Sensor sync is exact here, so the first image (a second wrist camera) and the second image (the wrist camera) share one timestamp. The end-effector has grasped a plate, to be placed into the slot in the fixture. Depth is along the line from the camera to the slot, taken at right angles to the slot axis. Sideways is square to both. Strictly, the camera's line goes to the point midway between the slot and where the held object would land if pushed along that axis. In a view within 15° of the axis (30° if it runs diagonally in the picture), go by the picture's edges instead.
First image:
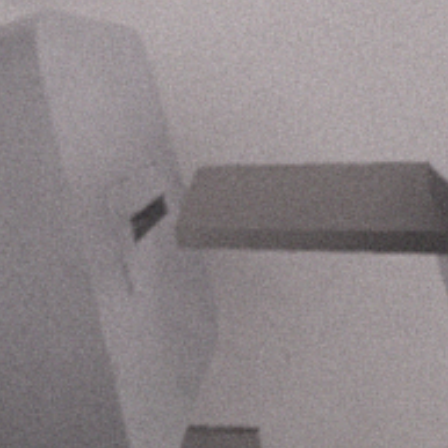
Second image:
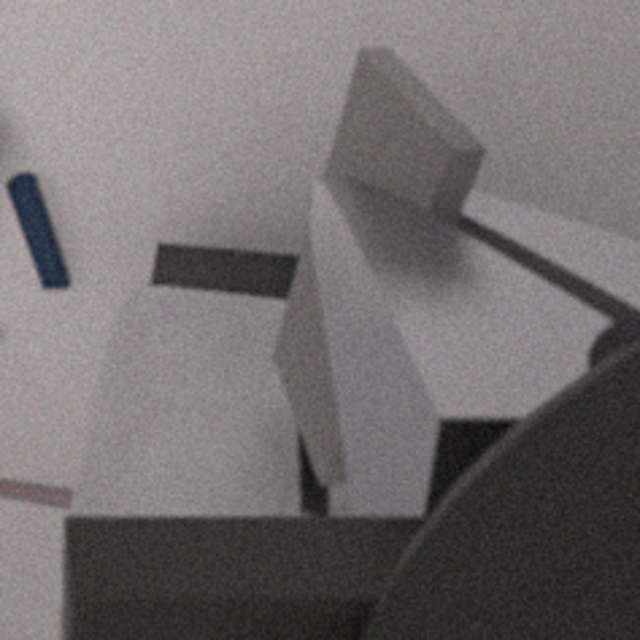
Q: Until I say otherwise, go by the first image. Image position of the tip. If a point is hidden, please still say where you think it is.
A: (187, 202)
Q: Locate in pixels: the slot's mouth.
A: (151, 216)
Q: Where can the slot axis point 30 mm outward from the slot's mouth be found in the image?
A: (308, 181)
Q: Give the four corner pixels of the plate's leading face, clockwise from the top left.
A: (197, 165), (199, 182), (176, 248), (173, 227)
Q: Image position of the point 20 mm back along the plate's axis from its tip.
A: (298, 203)
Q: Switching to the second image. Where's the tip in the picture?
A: (305, 416)
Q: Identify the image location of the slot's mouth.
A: (312, 447)
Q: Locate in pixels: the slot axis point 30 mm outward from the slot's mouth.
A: (308, 324)
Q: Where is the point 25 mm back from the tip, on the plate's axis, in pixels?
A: (338, 319)
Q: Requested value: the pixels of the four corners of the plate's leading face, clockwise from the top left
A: (271, 357), (293, 357), (345, 485), (320, 485)
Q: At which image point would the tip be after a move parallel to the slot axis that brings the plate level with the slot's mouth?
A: (306, 444)
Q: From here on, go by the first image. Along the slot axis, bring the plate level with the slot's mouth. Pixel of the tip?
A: (150, 211)
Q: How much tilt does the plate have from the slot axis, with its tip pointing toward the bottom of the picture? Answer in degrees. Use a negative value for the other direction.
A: -12.0
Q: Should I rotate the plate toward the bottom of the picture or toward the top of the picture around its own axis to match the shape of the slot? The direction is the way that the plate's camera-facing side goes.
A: up
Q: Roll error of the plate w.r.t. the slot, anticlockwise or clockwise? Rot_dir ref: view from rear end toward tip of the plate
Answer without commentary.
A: anticlockwise
